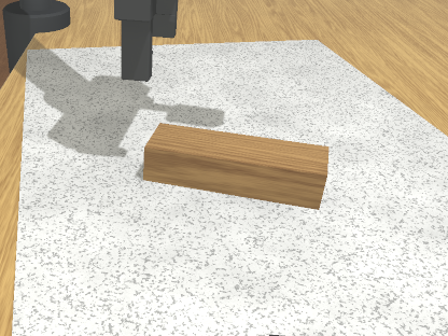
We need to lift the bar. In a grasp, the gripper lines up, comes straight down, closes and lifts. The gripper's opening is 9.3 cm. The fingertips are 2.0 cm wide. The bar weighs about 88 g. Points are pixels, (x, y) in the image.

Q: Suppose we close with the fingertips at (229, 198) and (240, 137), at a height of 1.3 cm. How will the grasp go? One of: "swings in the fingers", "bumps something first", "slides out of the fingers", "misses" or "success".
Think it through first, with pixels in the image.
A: Way in: clear.
The fingers overlap it by 1.4 cm from their tips.
Width at the pads: 4.4 cm
Once gripped, the pads press on it head-on.
Weight: about 88 g
Center of mass: (234, 163), 0.1 cm horizontally from the middle of where it's gripped
The pads can hold that.
Answer: success
